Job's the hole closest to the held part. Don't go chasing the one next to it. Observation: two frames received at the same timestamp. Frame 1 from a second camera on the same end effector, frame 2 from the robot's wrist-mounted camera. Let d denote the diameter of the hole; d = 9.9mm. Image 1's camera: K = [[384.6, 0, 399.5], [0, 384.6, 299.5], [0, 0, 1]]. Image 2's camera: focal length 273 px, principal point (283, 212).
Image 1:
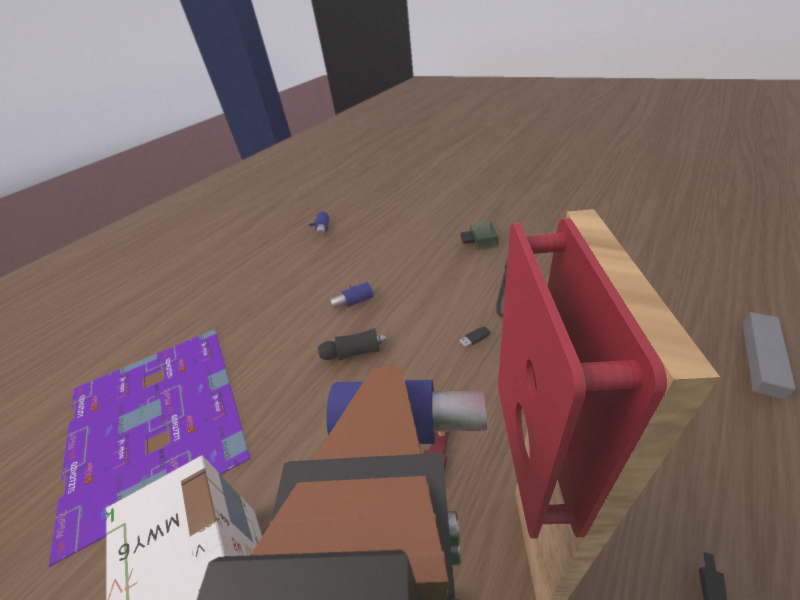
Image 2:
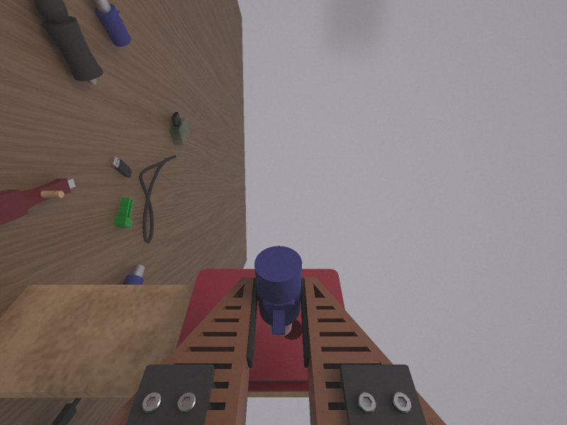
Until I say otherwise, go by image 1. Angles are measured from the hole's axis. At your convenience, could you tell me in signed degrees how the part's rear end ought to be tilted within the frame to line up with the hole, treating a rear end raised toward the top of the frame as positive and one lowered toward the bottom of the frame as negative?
-2.0°
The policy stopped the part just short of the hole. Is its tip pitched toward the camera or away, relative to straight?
Its tip is pitched toward the camera.
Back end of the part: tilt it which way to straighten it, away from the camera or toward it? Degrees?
Toward the camera, 1.8°
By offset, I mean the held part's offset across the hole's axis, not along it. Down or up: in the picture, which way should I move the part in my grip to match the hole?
up
